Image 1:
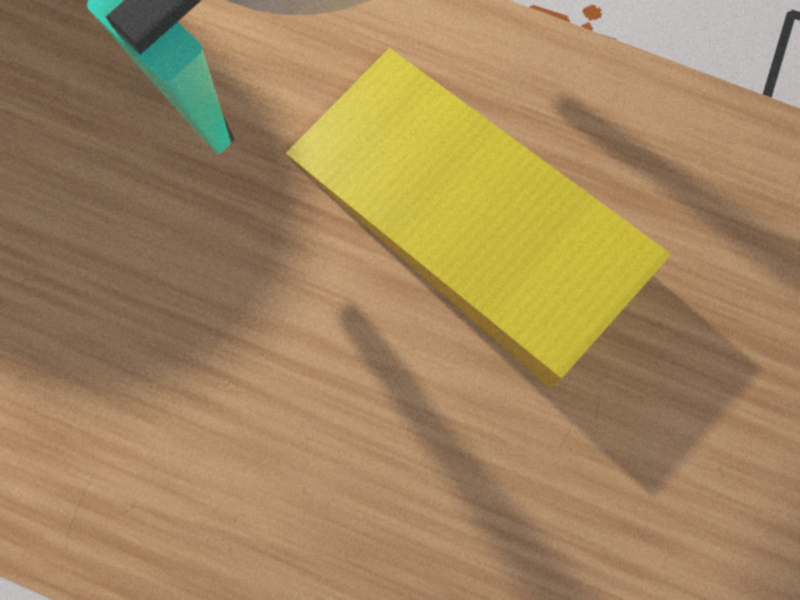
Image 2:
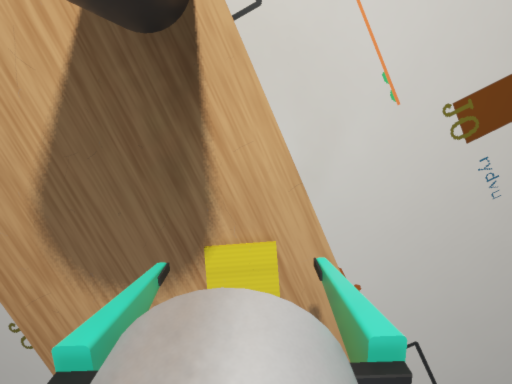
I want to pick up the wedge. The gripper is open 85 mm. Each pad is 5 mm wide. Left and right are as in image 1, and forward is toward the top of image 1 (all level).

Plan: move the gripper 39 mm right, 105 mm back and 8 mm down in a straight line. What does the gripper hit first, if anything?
Nothing
